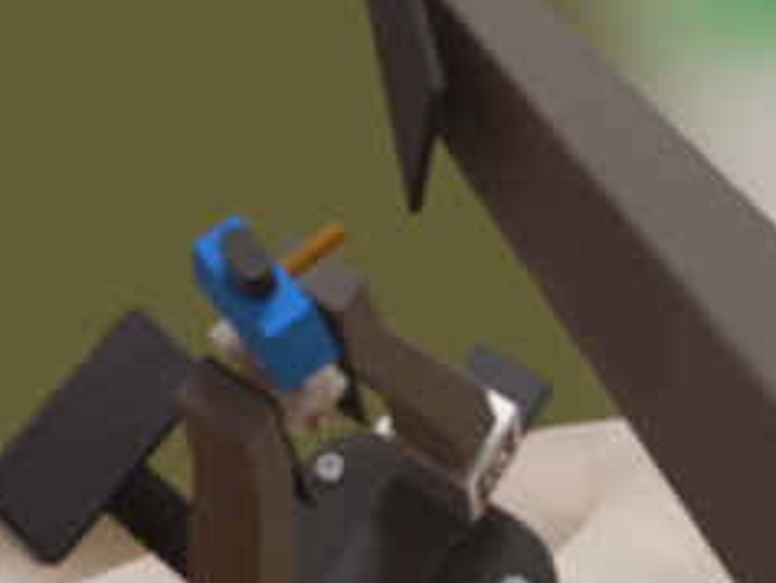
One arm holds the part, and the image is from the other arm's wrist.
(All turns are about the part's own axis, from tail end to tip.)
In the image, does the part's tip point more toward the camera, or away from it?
toward
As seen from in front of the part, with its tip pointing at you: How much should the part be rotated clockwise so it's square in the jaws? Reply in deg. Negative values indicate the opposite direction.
-18
